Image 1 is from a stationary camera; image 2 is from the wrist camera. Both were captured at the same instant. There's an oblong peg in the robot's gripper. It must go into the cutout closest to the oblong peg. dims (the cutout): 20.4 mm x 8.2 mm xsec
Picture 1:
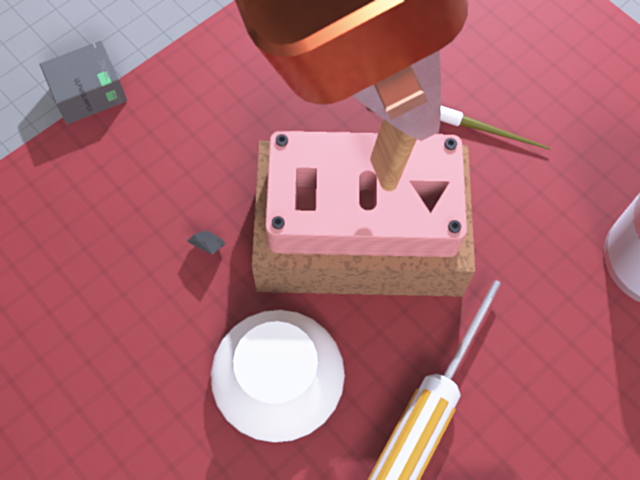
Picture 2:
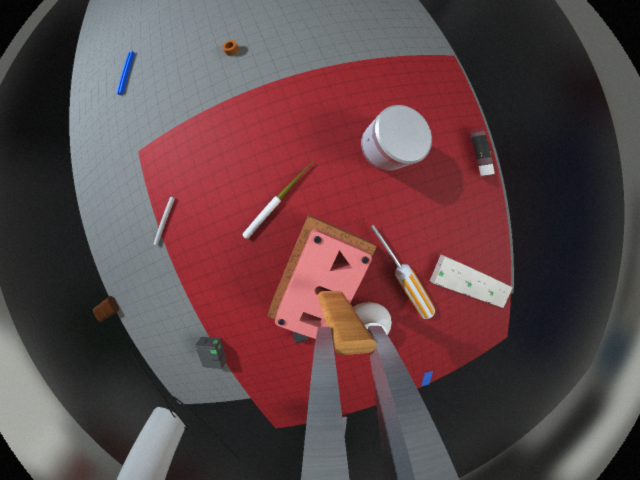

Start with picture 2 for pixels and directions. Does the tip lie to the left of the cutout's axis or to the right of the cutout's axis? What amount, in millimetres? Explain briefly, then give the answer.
Tip at x=331, y=295, cutout at x=326, y=293
Gap along the axis ≈ 17.8 mm
Pushed straight in, it lands at x=328, y=287
Its miss has a component of 3.8 px to the right
Scale that way ≈ 1.21 px/mm
Offset = 3.8 / 1.21 = 3.1 mm
Answer: 3.1 mm right

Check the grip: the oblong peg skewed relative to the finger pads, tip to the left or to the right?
left

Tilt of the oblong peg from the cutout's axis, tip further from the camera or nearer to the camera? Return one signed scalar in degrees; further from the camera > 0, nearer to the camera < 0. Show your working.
If it were straight, the oblong peg would be seen about 25° from end-on
It's seen about 22° from end-on
Its back end leans 25 - 22 = 3° nearer to the camera, so its tip points further from the camera
Answer: 3

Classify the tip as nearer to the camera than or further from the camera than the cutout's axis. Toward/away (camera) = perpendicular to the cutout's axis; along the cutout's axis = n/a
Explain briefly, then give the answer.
Picture 2: tip at x=331, y=295, cutout at x=326, y=293
Picture 1: tip at x=383, y=171, cutout at x=367, y=190
Let g be the gap along the axis, d the offset away from picture 2's camera, and s the offset to the right in picture 2
s ≈ 3.2 mm
In picture 2 it looks 2.7 mm out along the axis: 0.4 g + 0.92 d - 0.02 s = 2.7
In picture 1 it looks 8.9 mm out along the axis: 0.45 g - 0.61 d - 0.65 s = 8.9
Solving: g = 17.9 mm, d = -4.8 mm
Answer: nearer

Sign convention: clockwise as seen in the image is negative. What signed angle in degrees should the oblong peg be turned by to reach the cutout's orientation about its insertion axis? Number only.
-21

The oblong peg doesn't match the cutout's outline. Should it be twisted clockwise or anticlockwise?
clockwise
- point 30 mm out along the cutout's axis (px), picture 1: x=372, y=158
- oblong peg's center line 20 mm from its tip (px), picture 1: x=391, y=149
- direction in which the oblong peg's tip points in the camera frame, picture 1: [-0.09, 0.37, 0.92]
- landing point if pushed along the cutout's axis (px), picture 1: x=380, y=190

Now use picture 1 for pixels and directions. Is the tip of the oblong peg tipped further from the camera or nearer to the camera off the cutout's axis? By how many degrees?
1° further
